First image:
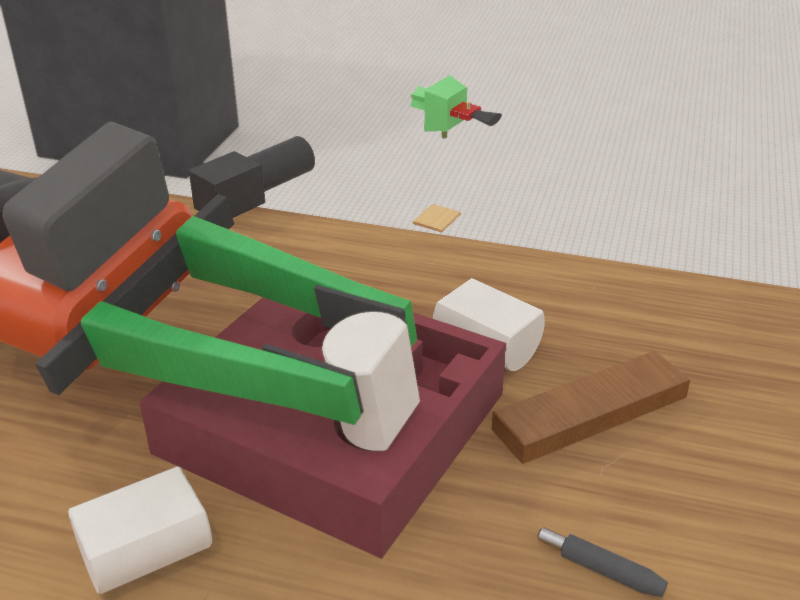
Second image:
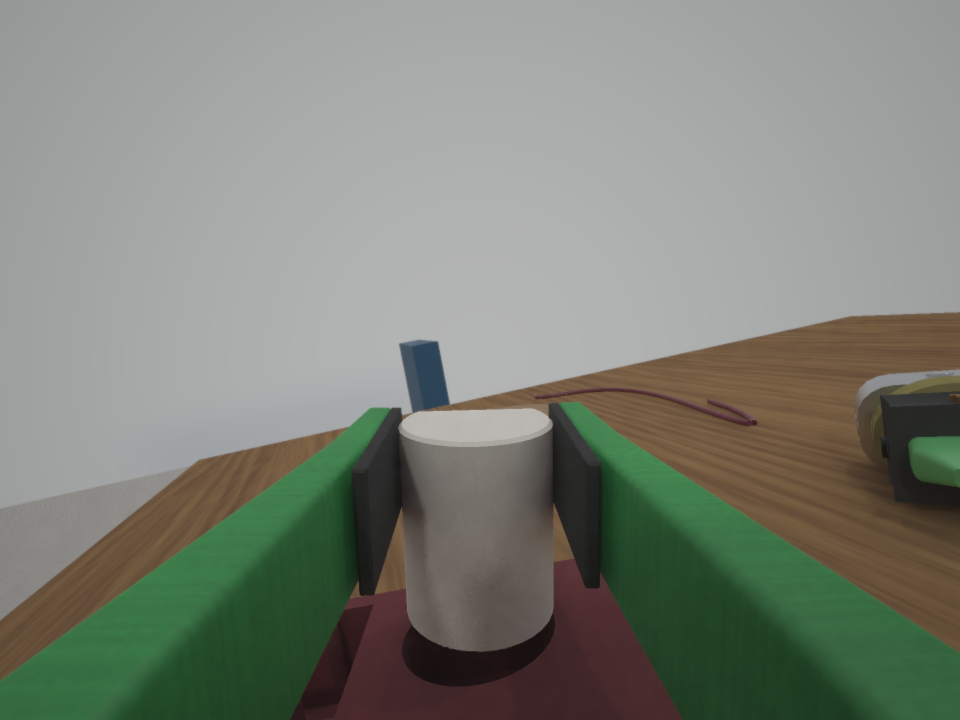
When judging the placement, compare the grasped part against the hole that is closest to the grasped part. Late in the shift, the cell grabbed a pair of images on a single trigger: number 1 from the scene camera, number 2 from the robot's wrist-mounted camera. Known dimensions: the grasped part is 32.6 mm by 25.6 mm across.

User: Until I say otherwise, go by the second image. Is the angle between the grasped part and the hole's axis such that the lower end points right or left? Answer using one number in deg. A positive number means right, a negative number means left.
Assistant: -8.5
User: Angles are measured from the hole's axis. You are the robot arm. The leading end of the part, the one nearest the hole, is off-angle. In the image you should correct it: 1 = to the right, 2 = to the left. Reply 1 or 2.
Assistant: 1
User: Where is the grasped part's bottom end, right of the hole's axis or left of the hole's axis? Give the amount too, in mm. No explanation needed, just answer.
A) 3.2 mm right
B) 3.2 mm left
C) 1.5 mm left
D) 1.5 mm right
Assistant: D
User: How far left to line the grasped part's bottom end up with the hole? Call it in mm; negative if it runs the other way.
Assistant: 1.5
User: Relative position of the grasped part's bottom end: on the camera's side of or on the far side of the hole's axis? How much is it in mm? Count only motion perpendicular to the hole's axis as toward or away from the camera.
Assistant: Far side, 3.7 mm
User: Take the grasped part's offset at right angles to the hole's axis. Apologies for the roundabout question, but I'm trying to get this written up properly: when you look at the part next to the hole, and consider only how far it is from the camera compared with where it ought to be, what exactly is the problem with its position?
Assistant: It's too far from the camera
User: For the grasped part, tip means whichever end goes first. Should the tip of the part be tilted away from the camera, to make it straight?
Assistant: No
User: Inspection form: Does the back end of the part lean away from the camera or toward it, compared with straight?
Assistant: The back end leans 4.2° toward the camera.
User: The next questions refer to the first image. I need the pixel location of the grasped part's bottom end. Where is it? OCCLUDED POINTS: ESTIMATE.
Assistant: [383, 419]
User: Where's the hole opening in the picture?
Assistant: [376, 421]
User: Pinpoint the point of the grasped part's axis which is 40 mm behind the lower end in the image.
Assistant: [367, 346]
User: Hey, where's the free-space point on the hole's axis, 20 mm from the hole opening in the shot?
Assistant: [375, 382]
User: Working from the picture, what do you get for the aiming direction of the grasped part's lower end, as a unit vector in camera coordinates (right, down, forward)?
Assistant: [0.13, 0.74, 0.66]
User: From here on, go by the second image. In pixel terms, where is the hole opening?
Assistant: [478, 630]
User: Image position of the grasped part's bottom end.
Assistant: [480, 603]
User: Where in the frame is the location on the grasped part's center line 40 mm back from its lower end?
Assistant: [475, 431]
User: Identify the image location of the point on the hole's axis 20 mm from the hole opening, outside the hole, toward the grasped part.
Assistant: [461, 543]
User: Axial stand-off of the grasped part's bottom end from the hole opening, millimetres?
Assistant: 3.7 mm
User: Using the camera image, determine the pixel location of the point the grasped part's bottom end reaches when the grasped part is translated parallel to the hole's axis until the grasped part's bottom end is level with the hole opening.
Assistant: [483, 619]
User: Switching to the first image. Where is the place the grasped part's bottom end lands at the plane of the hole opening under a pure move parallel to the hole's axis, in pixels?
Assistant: [383, 426]
